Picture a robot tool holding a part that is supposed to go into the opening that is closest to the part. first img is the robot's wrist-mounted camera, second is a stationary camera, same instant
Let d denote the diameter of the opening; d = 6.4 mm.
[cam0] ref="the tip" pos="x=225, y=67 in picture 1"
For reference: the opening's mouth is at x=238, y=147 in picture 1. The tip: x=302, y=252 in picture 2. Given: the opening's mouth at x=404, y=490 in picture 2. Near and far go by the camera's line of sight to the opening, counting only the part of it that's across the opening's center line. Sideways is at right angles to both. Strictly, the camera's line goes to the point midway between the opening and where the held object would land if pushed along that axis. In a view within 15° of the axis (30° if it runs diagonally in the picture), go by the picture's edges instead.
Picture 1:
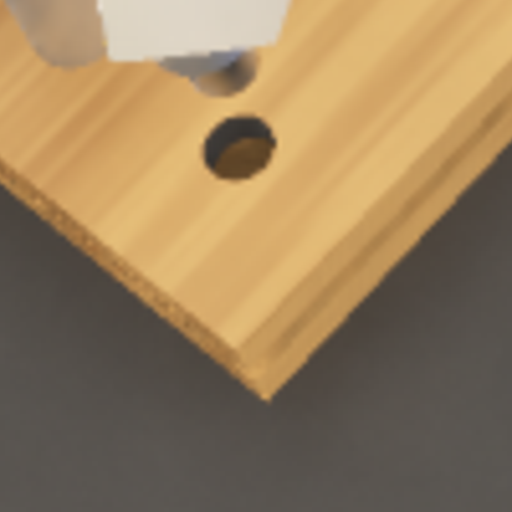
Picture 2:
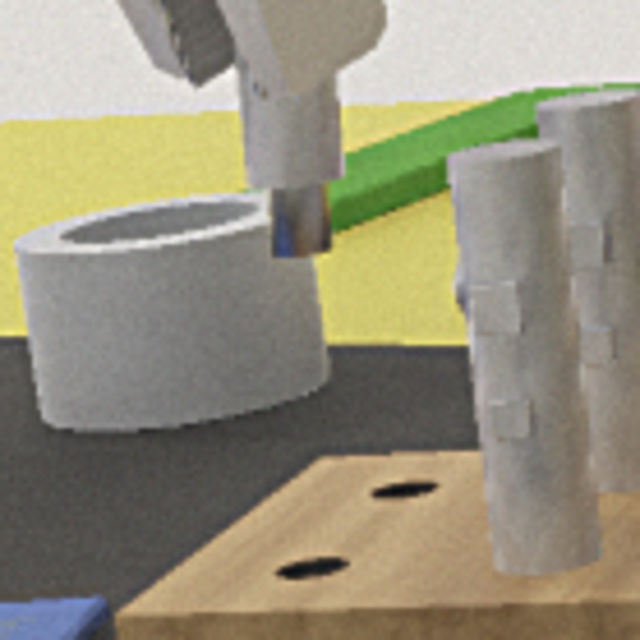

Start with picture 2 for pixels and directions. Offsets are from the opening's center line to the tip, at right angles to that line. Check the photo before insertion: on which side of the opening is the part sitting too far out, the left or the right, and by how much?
The left, 6 mm
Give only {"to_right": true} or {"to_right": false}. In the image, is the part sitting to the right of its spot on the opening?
{"to_right": false}
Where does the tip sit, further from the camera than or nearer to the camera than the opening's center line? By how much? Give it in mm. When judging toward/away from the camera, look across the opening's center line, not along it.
Further, 3 mm
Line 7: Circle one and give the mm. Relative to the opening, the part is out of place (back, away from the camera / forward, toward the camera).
Back, away from the camera, 3 mm
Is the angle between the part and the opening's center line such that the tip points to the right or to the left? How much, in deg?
Left, 2°
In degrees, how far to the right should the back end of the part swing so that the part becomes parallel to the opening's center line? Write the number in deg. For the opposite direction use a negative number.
-2
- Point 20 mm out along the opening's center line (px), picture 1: x=176, y=25
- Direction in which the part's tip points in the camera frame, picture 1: [0.34, 0.49, 0.80]
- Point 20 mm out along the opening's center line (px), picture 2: x=377, y=269
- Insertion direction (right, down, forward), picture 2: [0.15, 0.94, 0.32]
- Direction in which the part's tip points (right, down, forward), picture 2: [0.10, 0.95, 0.30]
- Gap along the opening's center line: 22 mm
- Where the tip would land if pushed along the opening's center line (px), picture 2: x=334, y=491
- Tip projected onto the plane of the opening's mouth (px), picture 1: x=291, y=199
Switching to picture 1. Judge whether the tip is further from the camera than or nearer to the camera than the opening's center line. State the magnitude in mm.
Nearer, 7 mm
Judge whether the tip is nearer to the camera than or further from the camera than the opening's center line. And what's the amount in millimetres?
Nearer, 7 mm
